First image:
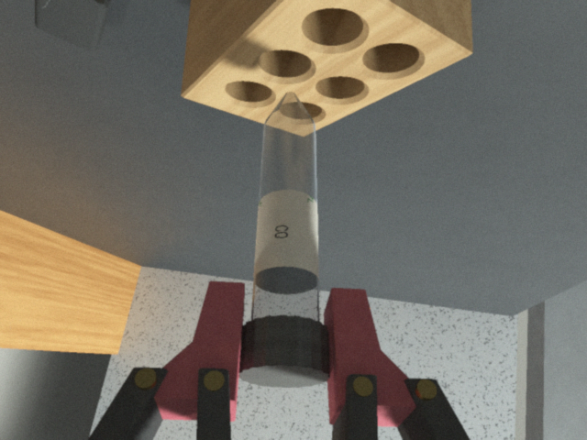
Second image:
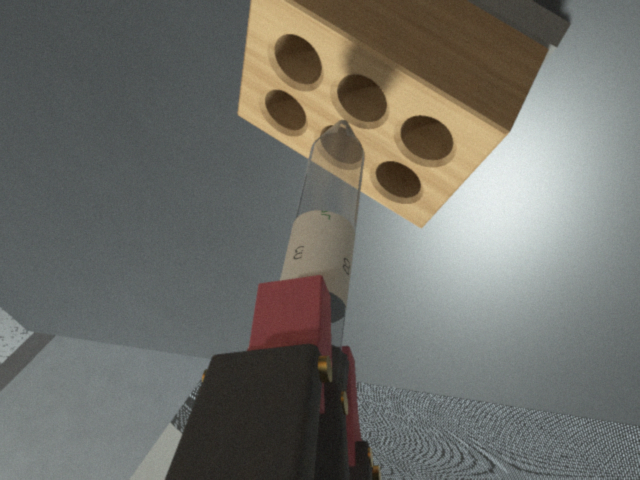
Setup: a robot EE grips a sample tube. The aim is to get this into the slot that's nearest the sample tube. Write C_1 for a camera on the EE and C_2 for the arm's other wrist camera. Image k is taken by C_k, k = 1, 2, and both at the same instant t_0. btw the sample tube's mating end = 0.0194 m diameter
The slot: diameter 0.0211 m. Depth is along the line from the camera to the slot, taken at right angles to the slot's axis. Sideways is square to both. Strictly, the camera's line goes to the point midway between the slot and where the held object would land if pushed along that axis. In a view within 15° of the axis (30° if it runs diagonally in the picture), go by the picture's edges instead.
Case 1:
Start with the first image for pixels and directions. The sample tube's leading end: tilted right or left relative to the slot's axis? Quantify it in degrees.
left, 1 degree
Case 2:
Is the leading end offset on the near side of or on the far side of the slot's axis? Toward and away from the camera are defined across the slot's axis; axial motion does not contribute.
far side
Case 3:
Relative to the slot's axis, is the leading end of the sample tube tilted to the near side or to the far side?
far side
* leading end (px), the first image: [290, 96]
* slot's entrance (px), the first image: [284, 68]
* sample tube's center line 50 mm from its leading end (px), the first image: [288, 198]
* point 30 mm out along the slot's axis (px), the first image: [280, 139]
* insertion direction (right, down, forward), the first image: [0.05, -0.98, 0.19]
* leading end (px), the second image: [342, 125]
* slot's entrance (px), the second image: [359, 102]
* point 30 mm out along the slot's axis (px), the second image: [321, 152]
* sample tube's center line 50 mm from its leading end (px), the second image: [325, 223]
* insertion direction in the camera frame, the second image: [0.49, -0.73, 0.48]
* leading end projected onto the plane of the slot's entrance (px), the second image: [355, 108]
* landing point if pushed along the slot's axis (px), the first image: [291, 72]
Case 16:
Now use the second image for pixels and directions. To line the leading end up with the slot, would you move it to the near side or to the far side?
near side
